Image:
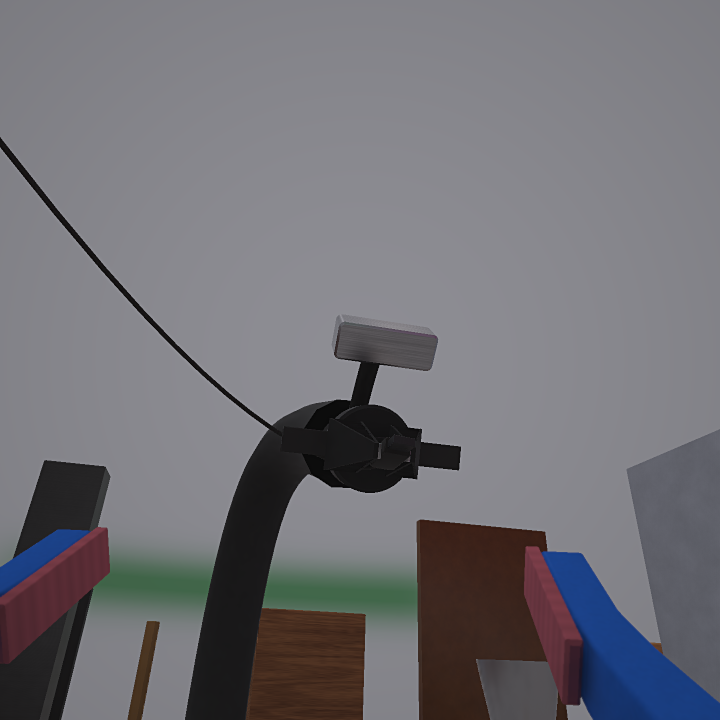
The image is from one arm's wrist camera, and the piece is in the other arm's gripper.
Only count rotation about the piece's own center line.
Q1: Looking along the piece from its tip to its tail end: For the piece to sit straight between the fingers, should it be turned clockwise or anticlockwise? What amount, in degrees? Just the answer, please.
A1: Anticlockwise, 5°
